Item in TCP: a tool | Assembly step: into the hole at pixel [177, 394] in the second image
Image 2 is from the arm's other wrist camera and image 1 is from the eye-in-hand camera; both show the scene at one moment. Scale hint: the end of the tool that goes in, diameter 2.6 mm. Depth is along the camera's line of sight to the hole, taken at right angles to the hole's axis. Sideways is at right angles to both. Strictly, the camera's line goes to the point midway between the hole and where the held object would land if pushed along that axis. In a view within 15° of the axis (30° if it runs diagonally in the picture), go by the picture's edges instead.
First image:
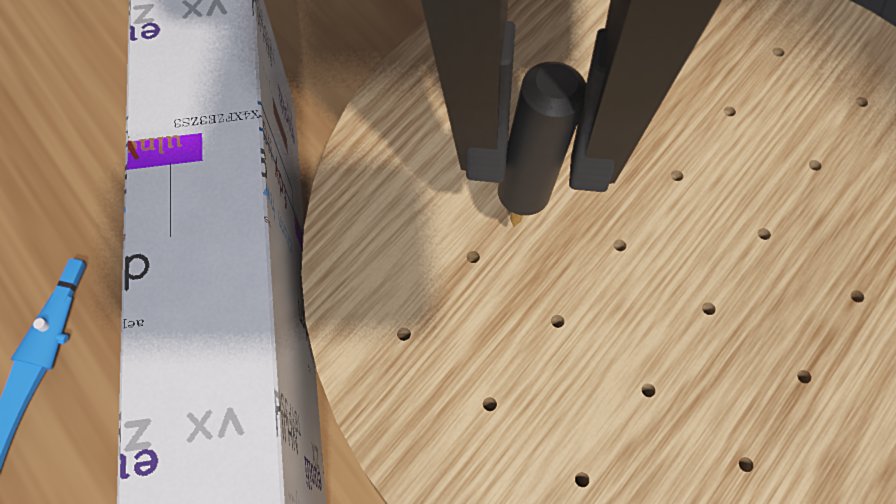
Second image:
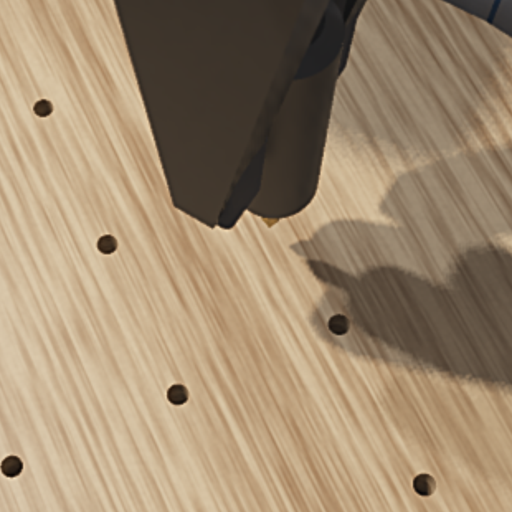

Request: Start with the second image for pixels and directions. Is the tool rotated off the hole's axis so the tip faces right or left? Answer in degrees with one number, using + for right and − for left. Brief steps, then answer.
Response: Tip at (269, 226)
30 mm back along its center line: (279, 126)
If it were straight, that would be at (284, 117)
The difference has a component of 5.2 px left
At about 9.1 px/mm, that's 5.2 / 9.1 = 0.6 mm
Its back end leans asin(0.6 / 30) = 1° that way, so its tip points right
So: 1

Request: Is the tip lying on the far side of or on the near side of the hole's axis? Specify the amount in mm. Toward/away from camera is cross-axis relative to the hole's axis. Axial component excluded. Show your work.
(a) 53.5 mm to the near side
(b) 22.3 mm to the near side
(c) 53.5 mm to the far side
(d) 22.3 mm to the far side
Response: The second image: tip at (269, 226), hole at (177, 394)
The first image: tip at (513, 226), hole at (619, 245)
Let g be the gap along the axis, d the offset away from the second image's camera, and s the offset to the right in the second image
s ≈ 10.5 mm
In the second image it looks 21.8 mm out along the axis: 0.28 g + 0.95 d - 0.11 s = 21.8
In the first image it looks -6.3 mm out along the axis: 0.46 g - 0.68 d + 0.57 s = -6.3
Solving: g = 6.3 mm, d = 22.3 mm
So: d

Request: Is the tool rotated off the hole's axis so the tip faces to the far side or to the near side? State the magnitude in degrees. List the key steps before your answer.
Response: If it were straight, the tool would be seen about 24° from end-on
It's seen about 22° from end-on
Its back end leans 24 - 22 = 2° to the near side, so its tip points to the far side
So: far side, 2°

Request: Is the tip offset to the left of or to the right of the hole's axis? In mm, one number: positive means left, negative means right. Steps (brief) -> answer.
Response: Tip at (269, 226), hole at (177, 394)
Gap along the axis ≈ 6.3 mm
Pushed straight in, it lands at (267, 245)
Its miss has a component of 78.9 px right
Scale that way ≈ 7.49 px/mm
Offset = 78.9 / 7.49 = 10.5 mm
So: -10.5

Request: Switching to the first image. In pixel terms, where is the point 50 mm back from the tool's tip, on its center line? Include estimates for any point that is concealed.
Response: (553, 91)

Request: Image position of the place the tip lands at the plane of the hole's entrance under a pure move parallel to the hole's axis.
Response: (511, 238)
